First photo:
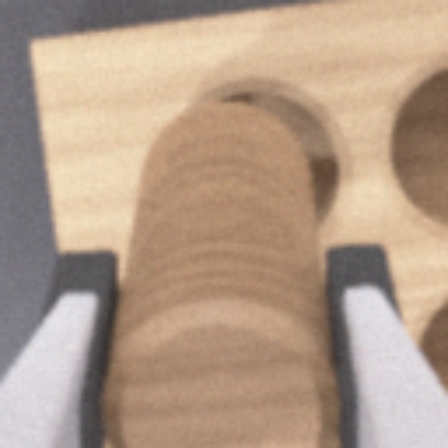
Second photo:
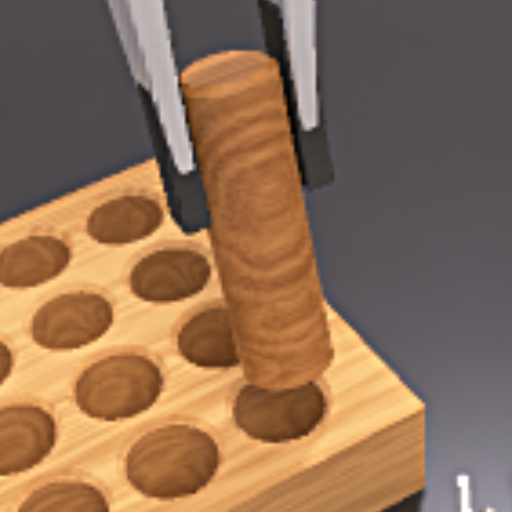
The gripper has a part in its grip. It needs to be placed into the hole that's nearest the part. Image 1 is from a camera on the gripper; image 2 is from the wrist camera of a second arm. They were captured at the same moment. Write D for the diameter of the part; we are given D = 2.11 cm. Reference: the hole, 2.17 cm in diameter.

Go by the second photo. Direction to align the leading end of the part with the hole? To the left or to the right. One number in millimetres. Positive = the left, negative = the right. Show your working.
Tip at (289, 367), hole at (278, 401)
Gap along the axis ≈ 9.6 mm
Pushed straight in, it lands at (292, 396)
Its miss has a component of 14.6 px to the right
Scale that way ≈ 4.32 px/mm
Offset = 14.6 / 4.32 = 3.4 mm
So: 3.4
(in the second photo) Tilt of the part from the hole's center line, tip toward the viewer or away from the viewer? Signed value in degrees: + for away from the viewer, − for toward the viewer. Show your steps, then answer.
Tip at (289, 367)
50 mm back along its center line: (245, 170)
If it were straight, that would be at (272, 190)
The difference has a component of 27.9 px away from the viewer
At about 2.96 px/mm, that's 27.9 / 2.96 = 9.4 mm
Its rear end leans asin(9.4 / 50) = 11° that way, so its tip points toward the viewer
So: -11
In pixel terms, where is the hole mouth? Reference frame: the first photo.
(255, 176)
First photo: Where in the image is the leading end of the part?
(225, 180)
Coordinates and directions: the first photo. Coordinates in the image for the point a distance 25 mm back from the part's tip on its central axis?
(224, 244)
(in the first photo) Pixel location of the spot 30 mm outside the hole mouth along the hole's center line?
(249, 195)
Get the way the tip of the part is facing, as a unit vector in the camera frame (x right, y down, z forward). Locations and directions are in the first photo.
[0.02, -0.30, 0.95]
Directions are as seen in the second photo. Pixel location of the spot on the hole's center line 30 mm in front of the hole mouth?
(267, 305)
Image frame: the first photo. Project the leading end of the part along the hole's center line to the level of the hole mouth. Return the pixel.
(228, 175)
